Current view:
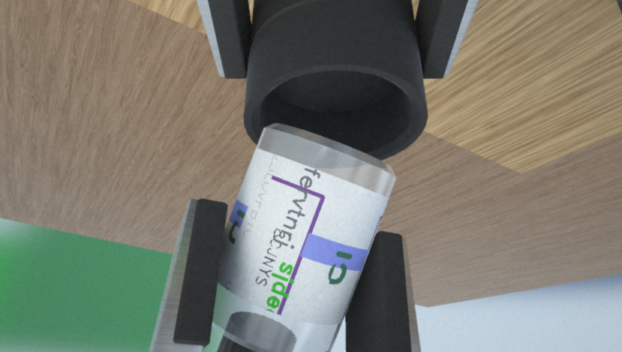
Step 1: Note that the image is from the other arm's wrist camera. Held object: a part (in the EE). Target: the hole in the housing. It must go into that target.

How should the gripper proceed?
Tilt the part's back end 22° right and 25° toward the camera, pivoting on its leading end. Shift the part 8.3 mm away from the camera. Then guide it straight in.

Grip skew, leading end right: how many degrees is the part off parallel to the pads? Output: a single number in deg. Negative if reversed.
9
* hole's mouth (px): (335, 125)
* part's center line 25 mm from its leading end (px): (298, 236)
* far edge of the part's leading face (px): (341, 155)
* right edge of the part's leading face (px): (391, 168)
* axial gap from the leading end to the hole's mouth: 12.0 mm
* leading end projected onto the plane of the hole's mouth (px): (331, 109)
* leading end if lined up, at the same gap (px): (335, 162)
